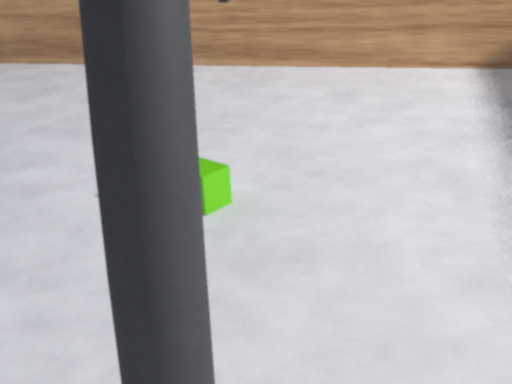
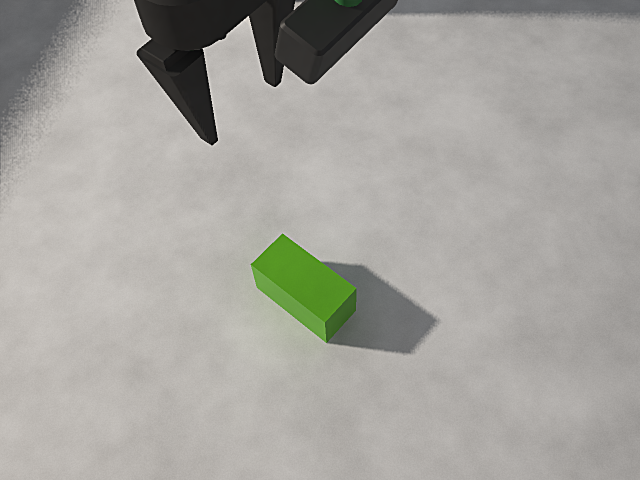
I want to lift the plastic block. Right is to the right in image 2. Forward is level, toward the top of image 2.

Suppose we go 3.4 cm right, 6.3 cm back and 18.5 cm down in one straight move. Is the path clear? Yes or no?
No
